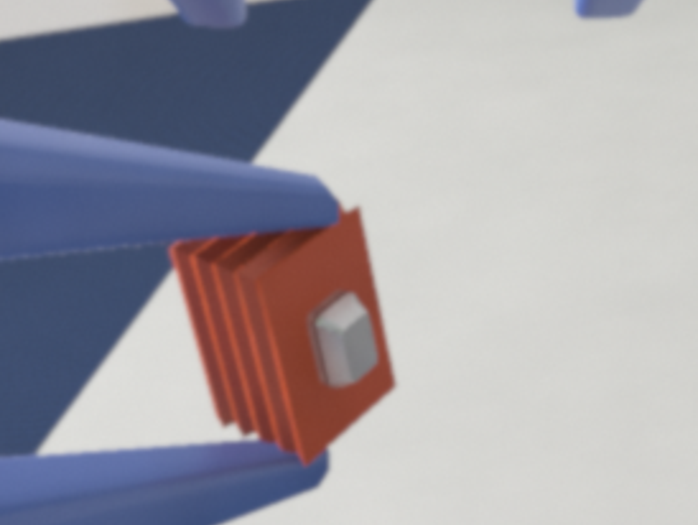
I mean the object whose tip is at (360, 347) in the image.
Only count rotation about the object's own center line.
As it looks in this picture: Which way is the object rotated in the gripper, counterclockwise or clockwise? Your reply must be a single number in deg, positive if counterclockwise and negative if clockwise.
18
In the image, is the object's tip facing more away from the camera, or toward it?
toward
